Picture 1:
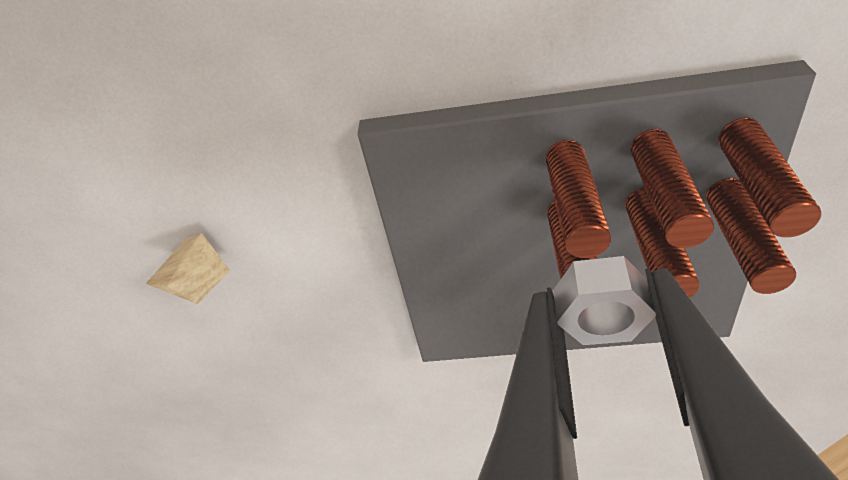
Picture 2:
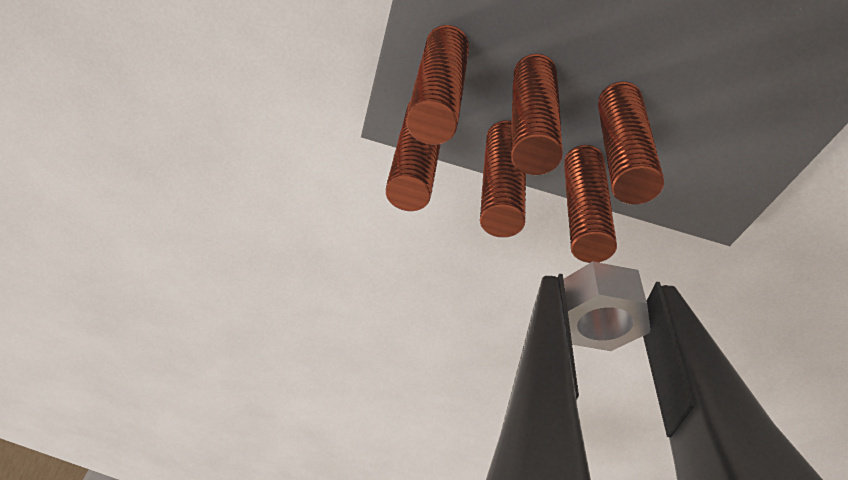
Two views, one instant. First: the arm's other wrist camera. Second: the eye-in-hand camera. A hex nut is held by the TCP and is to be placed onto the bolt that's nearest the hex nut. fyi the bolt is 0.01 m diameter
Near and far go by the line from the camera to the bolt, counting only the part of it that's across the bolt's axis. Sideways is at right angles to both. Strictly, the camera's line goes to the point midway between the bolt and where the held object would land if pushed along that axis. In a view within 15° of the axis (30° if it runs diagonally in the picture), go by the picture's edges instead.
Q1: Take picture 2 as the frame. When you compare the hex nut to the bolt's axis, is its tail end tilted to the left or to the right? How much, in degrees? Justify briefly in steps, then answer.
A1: Leading end at (598, 290)
10 mm back along its center line: (606, 330)
If it were straight, that would be at (603, 330)
The difference has a component of 2.9 px to the right
At about 5.49 px/mm, that's 2.9 / 5.49 = 0.5 mm
Its tail end leans asin(0.5 / 10) = 3° that way, so its leading end points to the left
So: 3° right
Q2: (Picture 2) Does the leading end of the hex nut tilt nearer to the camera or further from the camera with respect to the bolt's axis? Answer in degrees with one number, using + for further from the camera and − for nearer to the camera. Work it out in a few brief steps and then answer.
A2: If it were straight, the hex nut would be seen about 49° from end-on
It's seen about 51° from end-on
Its tail end leans 51 - 49 = 2° further from the camera, so its leading end points nearer to the camera
So: -2
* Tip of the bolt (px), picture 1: (588, 243)
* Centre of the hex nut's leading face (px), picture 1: (599, 284)
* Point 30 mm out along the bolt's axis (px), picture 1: (620, 361)
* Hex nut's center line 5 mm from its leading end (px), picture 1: (603, 304)
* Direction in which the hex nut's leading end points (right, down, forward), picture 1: [0.07, -0.71, 0.70]
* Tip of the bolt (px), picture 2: (593, 248)
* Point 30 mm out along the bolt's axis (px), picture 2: (607, 367)
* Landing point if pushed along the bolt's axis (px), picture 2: (594, 248)
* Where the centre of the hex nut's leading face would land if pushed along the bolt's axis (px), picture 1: (588, 243)
